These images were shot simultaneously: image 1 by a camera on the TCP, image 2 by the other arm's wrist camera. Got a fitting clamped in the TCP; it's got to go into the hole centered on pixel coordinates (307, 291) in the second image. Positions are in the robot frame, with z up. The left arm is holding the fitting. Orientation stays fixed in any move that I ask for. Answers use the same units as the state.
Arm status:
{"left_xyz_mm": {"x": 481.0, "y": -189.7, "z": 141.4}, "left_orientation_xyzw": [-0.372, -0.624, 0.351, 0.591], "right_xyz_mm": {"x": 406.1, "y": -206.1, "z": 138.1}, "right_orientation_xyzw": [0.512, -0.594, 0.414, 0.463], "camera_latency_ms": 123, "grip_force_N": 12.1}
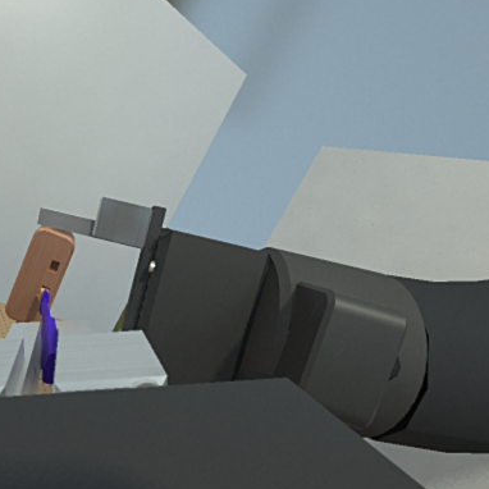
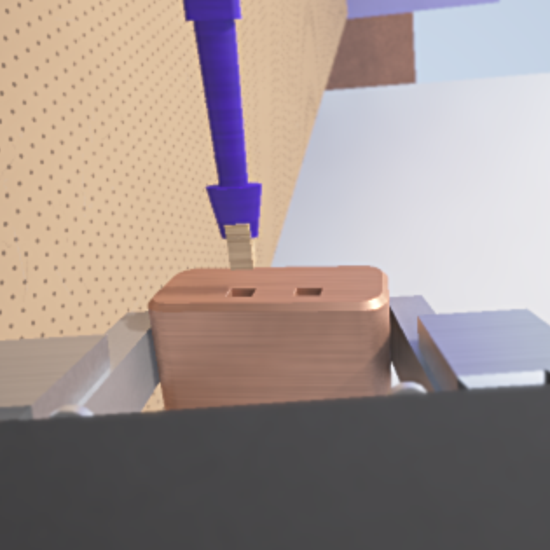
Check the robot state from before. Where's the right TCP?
{"x": 406.1, "y": -206.1, "z": 138.1}
